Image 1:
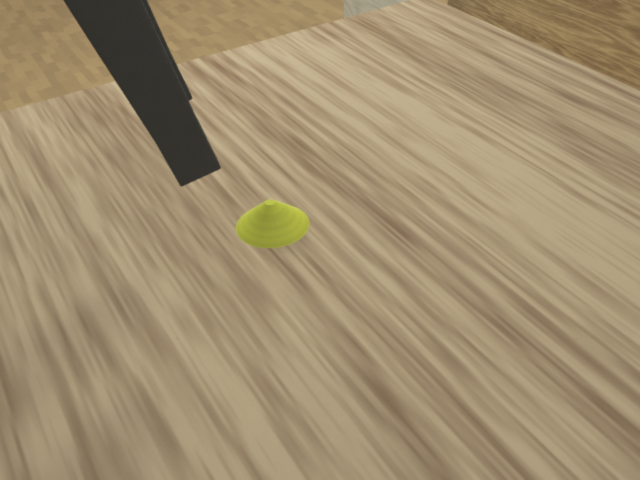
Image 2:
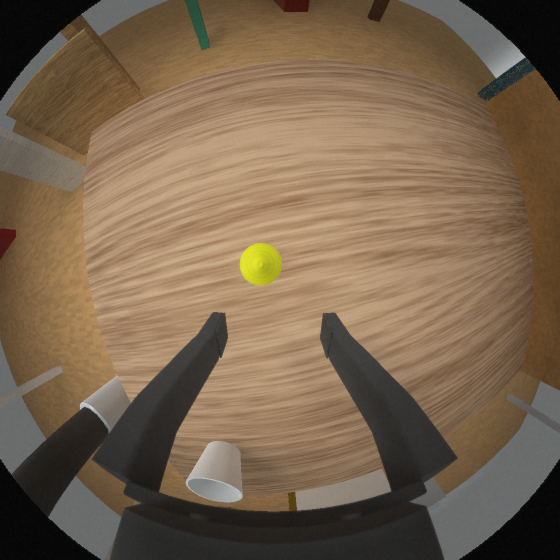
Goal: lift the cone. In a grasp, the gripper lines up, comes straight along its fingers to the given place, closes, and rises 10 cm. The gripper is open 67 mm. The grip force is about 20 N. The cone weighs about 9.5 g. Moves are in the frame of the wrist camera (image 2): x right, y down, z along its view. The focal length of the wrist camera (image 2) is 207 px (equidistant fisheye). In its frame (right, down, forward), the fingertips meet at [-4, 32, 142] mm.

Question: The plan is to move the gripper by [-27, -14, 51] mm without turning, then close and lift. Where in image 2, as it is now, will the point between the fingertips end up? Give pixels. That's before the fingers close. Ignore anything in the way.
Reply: [247, 299]

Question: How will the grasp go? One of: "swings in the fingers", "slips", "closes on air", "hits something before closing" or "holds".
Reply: closes on air

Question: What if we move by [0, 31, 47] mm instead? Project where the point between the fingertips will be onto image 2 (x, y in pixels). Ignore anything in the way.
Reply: [275, 346]

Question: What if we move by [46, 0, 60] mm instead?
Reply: [321, 312]

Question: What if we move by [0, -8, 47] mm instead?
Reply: [275, 307]

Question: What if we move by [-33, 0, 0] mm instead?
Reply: [228, 325]
